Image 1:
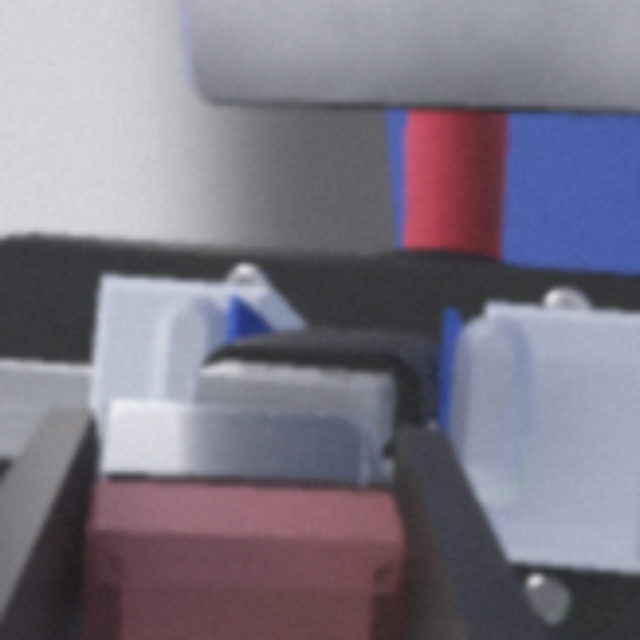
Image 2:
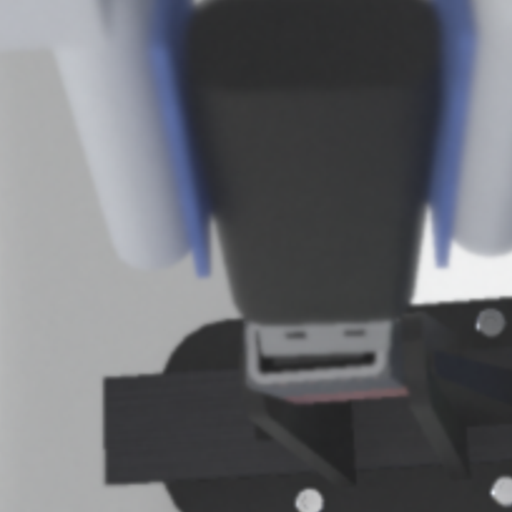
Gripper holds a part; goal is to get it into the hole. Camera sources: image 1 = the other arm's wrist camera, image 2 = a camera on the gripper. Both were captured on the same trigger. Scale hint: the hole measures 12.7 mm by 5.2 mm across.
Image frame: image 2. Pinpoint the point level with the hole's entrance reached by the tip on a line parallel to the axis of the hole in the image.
(346, 345)

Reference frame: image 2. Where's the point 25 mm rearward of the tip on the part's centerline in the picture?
(321, 221)

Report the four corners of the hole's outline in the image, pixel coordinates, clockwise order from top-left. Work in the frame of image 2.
(255, 326), (373, 315), (377, 365), (258, 375)

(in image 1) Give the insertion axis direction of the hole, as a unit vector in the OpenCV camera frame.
[0.05, 0.27, -0.96]

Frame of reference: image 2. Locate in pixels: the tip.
(325, 331)

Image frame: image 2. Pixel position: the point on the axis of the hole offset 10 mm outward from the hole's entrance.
(294, 333)

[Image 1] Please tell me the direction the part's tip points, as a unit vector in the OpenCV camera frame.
[-0.13, 0.06, -0.99]

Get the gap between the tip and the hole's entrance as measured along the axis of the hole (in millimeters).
11

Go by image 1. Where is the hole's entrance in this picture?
(234, 471)

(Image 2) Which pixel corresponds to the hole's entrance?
(315, 345)

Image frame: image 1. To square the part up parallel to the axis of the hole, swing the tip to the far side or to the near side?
Far side

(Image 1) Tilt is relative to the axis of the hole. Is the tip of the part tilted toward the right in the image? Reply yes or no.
no

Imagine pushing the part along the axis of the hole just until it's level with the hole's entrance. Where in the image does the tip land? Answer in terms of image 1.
(291, 469)

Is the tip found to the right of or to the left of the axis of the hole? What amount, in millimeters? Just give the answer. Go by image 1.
3 mm right

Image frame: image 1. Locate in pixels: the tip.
(282, 414)

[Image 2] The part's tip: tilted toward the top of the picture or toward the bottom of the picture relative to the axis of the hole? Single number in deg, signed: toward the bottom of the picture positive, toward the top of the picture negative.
+12

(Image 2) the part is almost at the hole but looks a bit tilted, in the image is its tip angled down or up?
its tip is angled down.
